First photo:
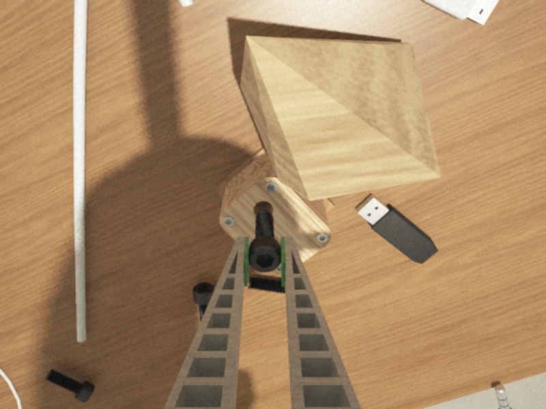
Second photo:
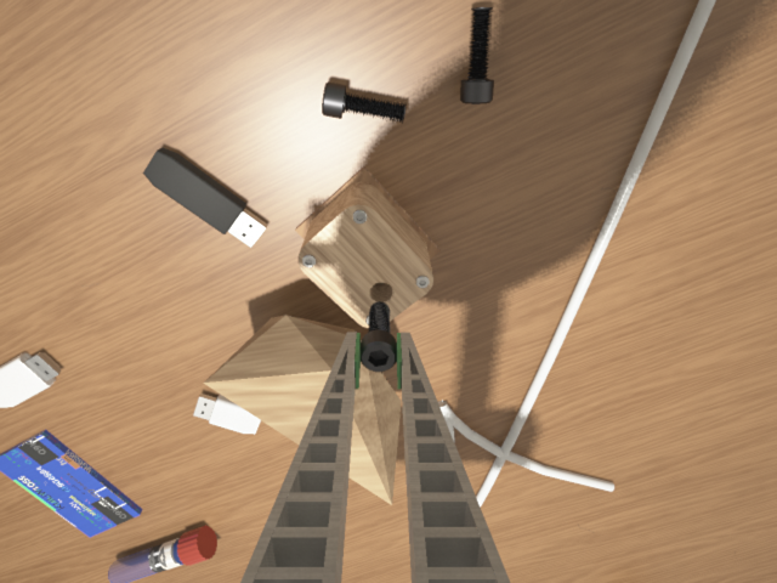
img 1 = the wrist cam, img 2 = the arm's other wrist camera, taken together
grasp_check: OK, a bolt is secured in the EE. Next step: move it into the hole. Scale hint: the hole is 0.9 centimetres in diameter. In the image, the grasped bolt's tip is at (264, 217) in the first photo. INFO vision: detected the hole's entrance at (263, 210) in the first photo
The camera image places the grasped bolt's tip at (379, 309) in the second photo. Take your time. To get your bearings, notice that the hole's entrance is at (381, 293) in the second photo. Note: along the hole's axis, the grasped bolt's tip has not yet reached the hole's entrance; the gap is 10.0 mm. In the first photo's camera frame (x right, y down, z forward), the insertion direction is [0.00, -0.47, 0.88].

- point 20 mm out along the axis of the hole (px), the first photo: (263, 233)
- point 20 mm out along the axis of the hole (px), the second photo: (381, 319)
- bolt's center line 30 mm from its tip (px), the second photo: (378, 356)
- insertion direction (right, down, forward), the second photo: [0.00, -0.47, 0.88]
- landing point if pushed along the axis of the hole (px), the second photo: (379, 297)
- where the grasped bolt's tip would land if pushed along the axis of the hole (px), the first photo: (264, 206)
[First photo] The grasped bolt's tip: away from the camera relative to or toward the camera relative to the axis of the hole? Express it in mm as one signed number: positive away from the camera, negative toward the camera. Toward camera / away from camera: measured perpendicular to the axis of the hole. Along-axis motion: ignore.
-1.9
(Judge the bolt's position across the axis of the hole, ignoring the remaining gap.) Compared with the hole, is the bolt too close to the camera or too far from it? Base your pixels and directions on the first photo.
Too close
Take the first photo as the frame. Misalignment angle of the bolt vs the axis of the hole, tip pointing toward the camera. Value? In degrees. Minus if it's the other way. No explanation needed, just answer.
0
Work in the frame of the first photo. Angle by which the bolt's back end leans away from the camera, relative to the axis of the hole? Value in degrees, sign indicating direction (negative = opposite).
0
